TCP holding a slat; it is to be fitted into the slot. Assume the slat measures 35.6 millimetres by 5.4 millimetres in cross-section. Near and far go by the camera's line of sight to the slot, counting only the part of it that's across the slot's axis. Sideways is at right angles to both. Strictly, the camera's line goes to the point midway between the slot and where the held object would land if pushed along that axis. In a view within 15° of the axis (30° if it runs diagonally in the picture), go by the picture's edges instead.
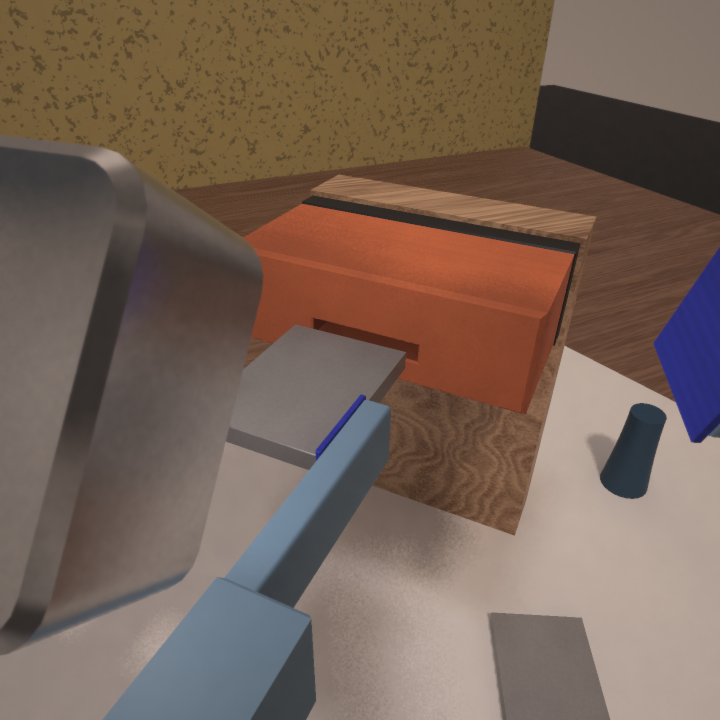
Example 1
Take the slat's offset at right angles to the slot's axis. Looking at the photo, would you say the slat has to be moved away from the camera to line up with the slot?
Yes
